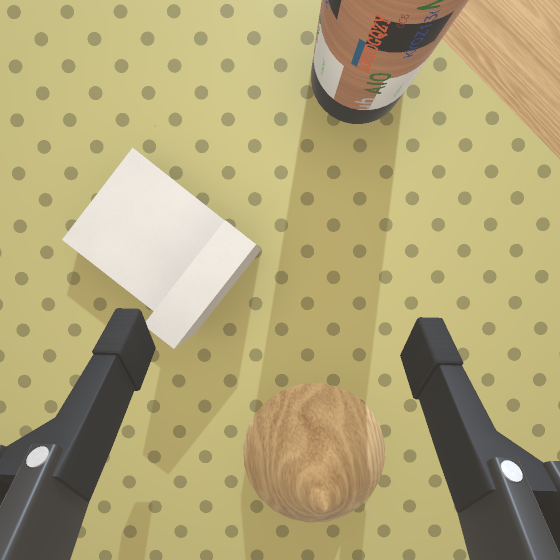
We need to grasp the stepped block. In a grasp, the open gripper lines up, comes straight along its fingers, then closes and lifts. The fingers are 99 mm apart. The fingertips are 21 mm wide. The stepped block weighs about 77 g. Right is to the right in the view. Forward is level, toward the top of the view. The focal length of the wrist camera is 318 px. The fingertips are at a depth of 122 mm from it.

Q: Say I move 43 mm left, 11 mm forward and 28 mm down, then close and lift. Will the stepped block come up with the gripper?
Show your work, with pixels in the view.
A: Open fingertips: [81, 294] and [291, 301]
Their height above the table: 23 mm
Way in: clear.
The fingers overlap it by 23 mm from their tips.
Width at the pads: 34 mm
Once gripped, the pads press on it head-on.
Weight: about 77 g
Center of mass: [174, 253]
The pads can hold that.
Answer: Yes.

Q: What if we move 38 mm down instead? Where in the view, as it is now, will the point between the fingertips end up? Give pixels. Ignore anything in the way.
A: [278, 318]

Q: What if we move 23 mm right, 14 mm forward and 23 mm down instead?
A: [328, 293]

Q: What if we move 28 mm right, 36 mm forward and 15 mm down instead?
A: [344, 241]

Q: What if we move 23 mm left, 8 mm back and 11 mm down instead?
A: [224, 347]
